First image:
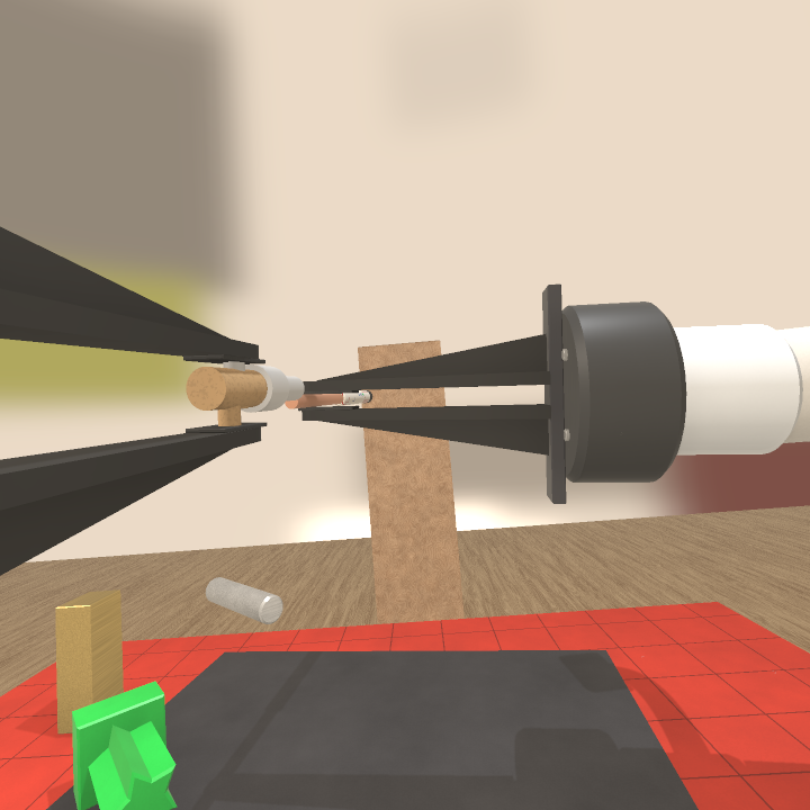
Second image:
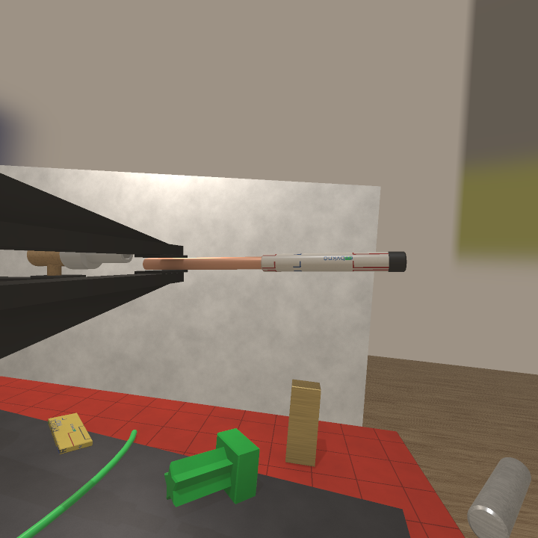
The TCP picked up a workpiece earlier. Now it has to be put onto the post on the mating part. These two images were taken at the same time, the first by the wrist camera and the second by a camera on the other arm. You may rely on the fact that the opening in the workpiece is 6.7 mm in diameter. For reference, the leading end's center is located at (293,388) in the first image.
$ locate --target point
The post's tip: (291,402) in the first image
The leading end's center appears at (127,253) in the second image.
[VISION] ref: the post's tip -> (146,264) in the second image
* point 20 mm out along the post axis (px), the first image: (271,403)
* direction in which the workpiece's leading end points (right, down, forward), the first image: [0.19, -0.02, 0.98]
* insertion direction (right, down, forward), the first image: [0.19, -0.02, 0.98]
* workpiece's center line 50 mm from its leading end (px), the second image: (55,254)
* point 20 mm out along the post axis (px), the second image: (116,264)
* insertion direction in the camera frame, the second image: [0.97, -0.01, -0.26]
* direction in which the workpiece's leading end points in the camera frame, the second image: [0.97, -0.01, -0.26]
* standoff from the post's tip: 8.5 mm
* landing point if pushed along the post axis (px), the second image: (140,253)
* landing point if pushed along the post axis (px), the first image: (301,388)
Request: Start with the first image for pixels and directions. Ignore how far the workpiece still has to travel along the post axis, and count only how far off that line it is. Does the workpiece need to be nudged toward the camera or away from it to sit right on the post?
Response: Away from it
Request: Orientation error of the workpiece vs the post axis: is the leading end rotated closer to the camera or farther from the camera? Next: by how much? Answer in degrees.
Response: 0 degrees
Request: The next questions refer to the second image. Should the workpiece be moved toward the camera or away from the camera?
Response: away from the camera
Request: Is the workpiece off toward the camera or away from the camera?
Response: toward the camera
